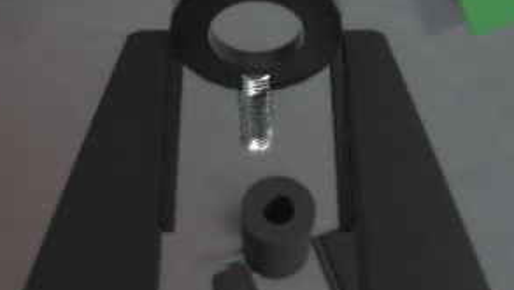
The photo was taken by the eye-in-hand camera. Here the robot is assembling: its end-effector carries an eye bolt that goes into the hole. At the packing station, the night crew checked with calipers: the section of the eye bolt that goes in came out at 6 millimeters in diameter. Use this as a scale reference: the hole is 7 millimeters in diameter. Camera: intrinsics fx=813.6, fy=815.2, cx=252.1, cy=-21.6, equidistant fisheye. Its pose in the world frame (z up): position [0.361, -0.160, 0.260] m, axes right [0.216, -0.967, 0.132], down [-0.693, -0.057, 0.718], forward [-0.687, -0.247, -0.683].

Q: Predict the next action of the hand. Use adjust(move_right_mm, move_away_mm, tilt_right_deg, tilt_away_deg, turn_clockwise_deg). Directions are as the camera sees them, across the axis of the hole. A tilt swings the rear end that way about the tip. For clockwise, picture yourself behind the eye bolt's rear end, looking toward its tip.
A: adjust(4.8, -0.4, 0, -9, 0)
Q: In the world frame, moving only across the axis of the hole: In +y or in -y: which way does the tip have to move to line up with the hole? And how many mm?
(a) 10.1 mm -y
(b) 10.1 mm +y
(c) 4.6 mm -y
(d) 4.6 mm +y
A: c
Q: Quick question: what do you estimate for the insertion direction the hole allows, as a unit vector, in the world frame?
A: [-0.97, -0.23, -0.07]
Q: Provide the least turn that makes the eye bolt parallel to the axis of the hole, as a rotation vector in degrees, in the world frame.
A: [2, -9, 2]
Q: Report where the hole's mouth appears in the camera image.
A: (278, 209)
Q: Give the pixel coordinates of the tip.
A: (254, 138)
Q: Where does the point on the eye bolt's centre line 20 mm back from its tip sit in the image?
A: (255, 61)
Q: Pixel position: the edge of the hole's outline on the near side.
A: (277, 224)
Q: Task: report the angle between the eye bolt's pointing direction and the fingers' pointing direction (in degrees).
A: 99
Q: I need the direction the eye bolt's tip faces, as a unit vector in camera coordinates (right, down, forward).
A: [-0.01, 0.75, 0.67]
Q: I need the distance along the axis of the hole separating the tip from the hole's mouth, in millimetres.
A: 30.4
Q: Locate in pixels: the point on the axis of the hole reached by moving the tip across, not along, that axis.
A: (282, 141)
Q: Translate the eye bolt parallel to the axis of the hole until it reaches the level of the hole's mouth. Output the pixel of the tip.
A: (254, 206)
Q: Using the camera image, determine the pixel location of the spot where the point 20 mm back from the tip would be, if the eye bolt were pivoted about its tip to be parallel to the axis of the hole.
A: (254, 77)
